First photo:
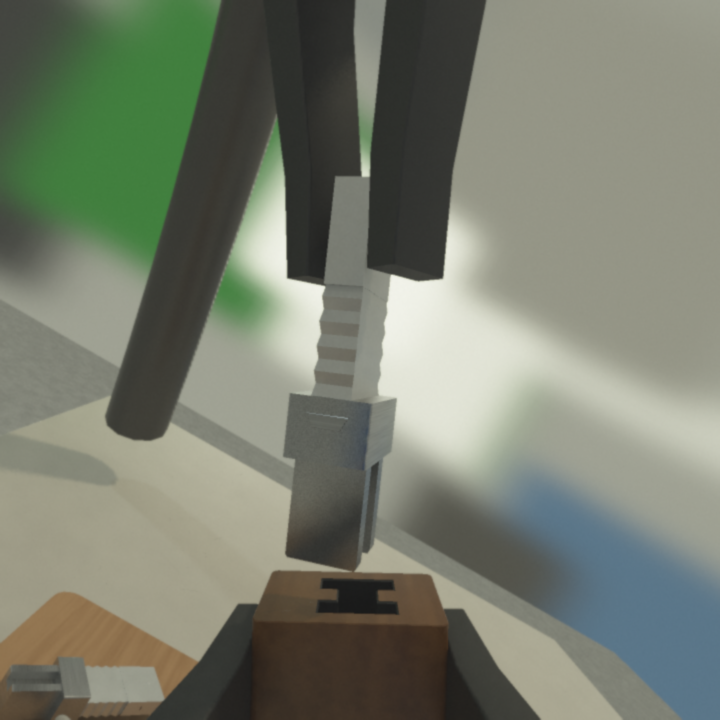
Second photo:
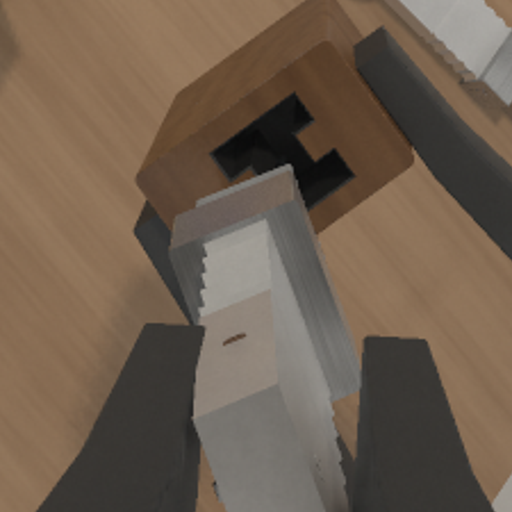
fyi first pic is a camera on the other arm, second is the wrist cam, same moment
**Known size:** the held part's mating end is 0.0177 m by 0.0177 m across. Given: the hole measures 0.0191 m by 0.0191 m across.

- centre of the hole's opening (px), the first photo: (357, 595)
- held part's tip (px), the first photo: (331, 552)
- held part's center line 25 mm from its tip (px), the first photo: (341, 453)
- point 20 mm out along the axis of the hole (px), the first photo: (359, 517)
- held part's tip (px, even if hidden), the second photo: (260, 226)
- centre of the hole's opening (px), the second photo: (282, 165)
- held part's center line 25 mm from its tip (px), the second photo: (264, 280)
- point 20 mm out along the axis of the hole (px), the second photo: (278, 202)
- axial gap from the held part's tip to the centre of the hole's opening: 12 mm
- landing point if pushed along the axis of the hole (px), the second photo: (264, 202)
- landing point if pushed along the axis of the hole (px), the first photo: (329, 600)
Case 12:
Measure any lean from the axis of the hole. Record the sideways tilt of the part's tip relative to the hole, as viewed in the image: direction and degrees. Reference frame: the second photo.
Left, 4.1°
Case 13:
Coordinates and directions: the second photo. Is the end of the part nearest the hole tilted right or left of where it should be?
left
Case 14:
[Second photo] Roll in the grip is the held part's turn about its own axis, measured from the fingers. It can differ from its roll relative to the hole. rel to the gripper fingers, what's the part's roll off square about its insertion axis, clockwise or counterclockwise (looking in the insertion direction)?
counterclockwise
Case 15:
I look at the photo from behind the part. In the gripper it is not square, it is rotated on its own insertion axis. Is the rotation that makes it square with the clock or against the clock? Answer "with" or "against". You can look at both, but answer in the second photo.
with
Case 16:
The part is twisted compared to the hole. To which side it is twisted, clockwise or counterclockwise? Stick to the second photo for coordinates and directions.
Clockwise
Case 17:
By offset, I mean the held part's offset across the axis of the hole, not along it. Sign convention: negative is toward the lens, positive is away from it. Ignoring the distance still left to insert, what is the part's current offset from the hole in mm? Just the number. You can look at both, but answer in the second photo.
7
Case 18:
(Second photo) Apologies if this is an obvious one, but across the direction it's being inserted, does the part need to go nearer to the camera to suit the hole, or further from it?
nearer
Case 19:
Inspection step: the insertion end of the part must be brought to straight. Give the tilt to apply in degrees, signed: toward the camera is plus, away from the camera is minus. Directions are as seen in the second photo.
2.4°
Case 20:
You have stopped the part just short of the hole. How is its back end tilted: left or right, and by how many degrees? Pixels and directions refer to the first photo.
Right, 4.6°
